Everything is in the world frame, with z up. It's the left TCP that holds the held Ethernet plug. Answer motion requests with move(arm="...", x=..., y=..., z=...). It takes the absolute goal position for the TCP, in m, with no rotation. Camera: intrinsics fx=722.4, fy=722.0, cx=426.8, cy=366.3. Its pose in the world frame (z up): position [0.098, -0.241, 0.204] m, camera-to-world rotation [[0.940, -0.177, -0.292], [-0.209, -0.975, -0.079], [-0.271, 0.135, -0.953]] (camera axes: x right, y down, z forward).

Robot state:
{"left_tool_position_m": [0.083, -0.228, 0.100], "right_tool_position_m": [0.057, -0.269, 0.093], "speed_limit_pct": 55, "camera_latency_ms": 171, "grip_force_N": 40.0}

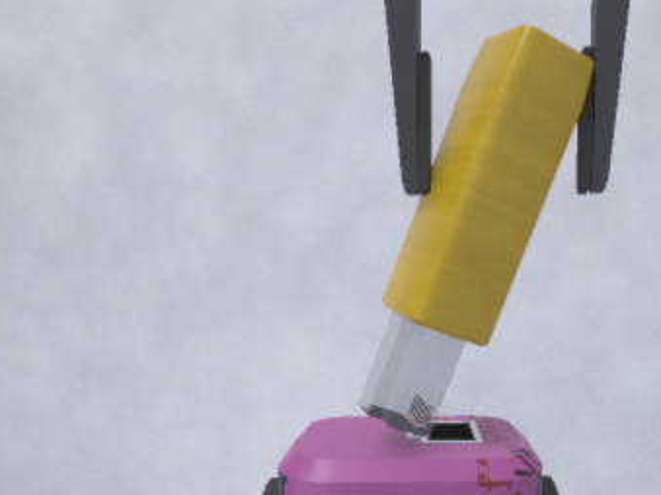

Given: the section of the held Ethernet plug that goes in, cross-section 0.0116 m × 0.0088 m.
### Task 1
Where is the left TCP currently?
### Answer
[0.083, -0.228, 0.100]
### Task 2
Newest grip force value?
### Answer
40.0 N
